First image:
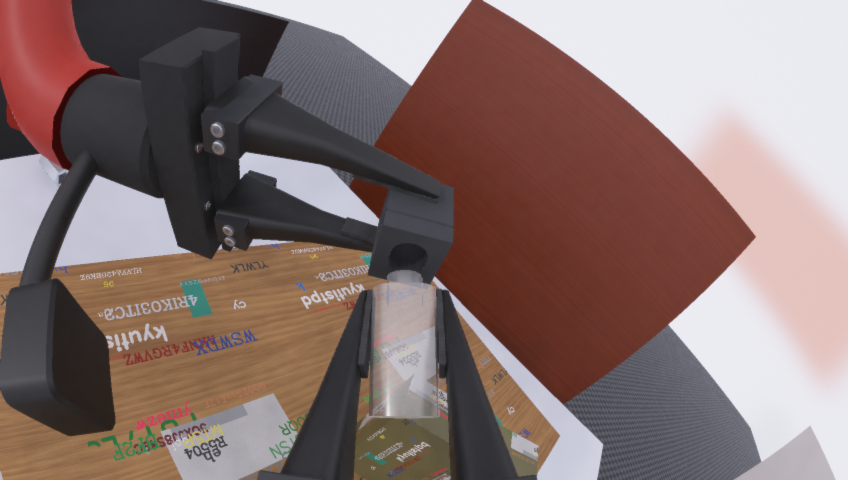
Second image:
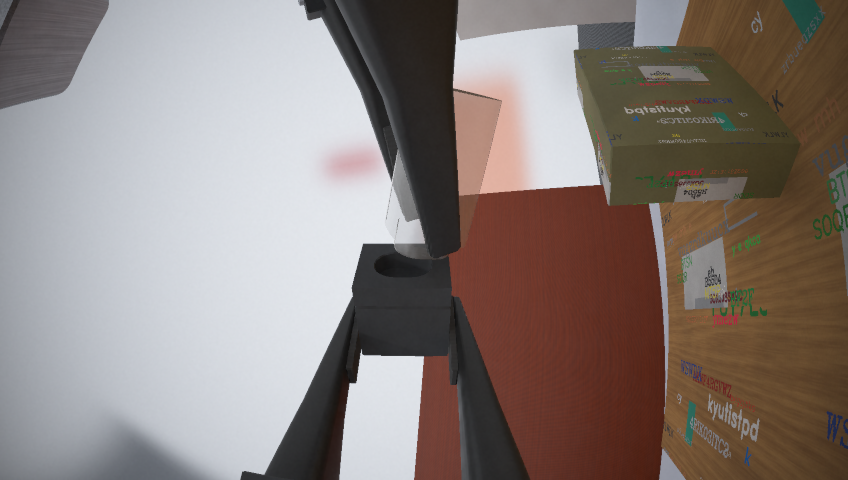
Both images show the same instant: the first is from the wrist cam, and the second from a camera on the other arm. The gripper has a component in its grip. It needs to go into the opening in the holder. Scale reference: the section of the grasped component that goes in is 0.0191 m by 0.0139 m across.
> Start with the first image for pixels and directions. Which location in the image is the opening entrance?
(407, 260)

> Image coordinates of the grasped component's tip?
(404, 279)

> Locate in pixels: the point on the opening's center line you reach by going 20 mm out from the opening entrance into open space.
(402, 303)

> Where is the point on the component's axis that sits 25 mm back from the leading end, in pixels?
(404, 340)

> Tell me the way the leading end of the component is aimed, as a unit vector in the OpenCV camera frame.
[-0.01, -0.87, 0.49]

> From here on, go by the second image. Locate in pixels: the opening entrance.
(403, 264)

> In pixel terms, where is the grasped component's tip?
(420, 250)

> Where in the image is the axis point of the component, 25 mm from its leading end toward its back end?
(436, 179)

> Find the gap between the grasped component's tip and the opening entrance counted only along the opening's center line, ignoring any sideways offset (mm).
4.9

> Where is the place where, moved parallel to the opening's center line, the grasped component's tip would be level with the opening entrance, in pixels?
(421, 262)

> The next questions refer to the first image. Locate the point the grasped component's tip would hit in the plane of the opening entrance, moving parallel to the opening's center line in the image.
(406, 269)

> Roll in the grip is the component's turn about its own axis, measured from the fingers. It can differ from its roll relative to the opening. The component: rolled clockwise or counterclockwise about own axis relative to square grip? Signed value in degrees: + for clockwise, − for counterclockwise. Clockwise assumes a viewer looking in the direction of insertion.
0

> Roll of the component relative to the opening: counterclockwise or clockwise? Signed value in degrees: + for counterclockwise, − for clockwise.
17

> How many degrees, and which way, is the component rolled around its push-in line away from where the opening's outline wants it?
17° counterclockwise.

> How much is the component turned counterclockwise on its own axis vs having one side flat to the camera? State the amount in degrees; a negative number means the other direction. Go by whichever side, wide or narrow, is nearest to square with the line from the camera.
3

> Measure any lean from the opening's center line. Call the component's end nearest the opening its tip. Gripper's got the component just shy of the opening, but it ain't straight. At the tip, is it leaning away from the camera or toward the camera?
Toward

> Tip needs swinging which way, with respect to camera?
Away from the camera.

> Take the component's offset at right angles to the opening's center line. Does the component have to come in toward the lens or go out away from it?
in

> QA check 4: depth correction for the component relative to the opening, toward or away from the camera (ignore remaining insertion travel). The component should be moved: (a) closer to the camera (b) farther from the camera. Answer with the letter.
a

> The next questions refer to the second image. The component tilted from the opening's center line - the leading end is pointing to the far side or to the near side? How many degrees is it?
8° to the near side

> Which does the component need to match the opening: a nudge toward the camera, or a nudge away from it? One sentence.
It needs a nudge toward the camera.

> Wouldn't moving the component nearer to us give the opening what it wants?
Yes
